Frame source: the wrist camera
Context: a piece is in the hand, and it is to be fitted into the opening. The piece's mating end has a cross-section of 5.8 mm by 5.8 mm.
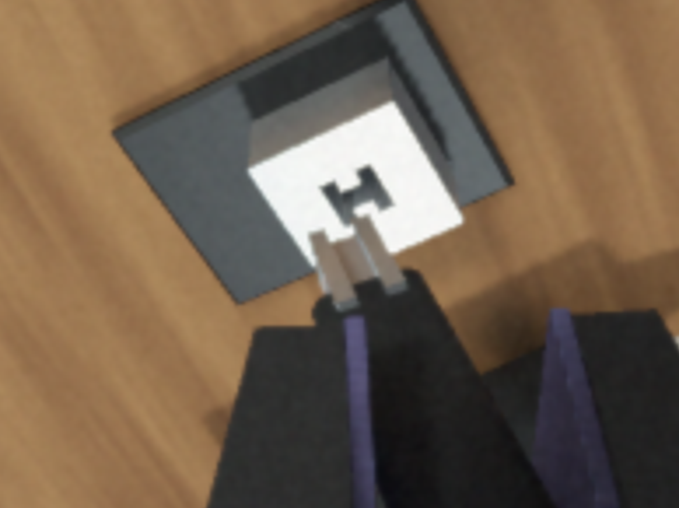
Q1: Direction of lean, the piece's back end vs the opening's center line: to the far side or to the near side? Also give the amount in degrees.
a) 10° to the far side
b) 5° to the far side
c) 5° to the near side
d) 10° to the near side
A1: c
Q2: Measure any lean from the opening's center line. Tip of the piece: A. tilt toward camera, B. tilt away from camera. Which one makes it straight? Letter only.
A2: A
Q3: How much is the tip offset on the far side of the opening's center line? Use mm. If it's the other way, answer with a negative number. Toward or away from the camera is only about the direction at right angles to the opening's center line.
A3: -6.5
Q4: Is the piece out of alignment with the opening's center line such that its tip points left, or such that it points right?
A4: left
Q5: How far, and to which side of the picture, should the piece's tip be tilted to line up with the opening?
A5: 12° to the right
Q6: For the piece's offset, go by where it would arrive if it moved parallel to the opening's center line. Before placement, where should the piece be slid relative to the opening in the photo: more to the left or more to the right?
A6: It should be slid more to the right.
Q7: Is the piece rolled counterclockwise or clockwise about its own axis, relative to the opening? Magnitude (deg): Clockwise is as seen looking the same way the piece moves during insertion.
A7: clockwise, 16°
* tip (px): (344, 248)
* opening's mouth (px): (357, 196)
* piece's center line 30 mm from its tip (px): (449, 467)
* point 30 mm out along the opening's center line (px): (370, 400)
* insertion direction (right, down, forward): [0.00, -0.47, 0.88]
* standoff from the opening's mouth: 17.4 mm
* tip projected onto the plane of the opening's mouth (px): (339, 143)
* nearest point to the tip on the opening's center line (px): (364, 304)
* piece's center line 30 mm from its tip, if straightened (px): (355, 506)
